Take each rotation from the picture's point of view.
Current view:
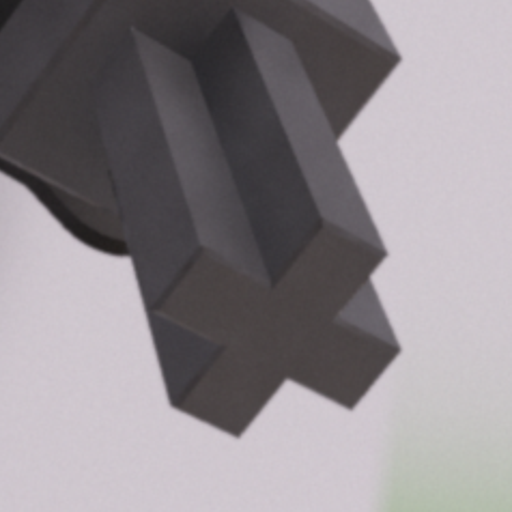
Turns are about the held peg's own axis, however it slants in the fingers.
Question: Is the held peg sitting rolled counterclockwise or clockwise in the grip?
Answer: Clockwise

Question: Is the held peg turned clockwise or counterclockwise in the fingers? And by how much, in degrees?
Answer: Clockwise, 12.9°
